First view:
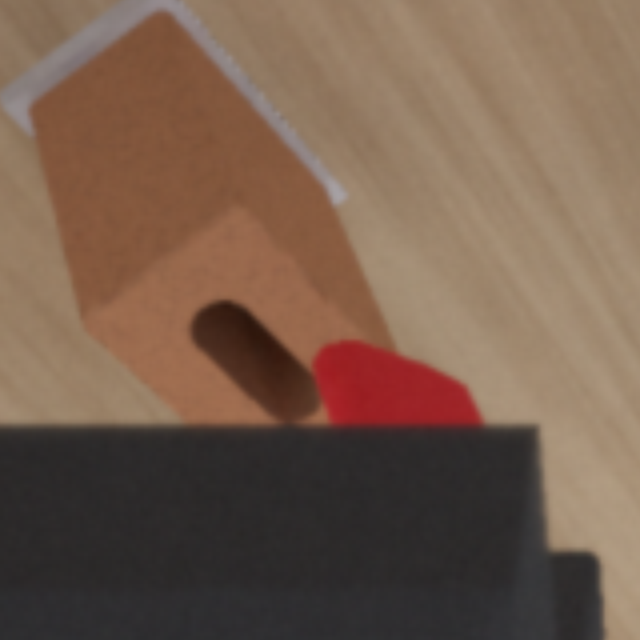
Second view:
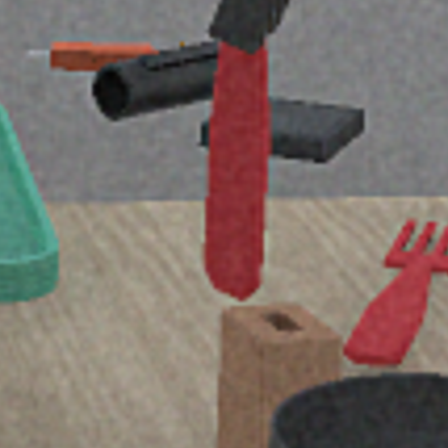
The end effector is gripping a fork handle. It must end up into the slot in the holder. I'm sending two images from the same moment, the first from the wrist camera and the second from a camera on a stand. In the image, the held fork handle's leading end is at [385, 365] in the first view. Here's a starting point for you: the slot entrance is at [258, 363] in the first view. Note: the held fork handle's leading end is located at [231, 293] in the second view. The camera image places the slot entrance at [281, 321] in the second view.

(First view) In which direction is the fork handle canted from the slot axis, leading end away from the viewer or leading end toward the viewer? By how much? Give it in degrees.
away, 11 deg
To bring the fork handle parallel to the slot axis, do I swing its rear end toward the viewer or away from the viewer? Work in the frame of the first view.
away
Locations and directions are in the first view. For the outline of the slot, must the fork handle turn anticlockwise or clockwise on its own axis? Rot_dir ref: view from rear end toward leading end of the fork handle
clockwise
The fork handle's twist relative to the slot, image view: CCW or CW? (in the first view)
CCW
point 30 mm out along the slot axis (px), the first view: [335, 579]
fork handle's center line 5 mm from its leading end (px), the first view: [395, 388]
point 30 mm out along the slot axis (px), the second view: [286, 175]
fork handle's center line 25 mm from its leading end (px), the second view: [237, 178]
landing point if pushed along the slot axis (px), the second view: [230, 318]
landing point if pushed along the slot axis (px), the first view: [371, 331]
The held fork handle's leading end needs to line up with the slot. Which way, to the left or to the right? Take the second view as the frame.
right
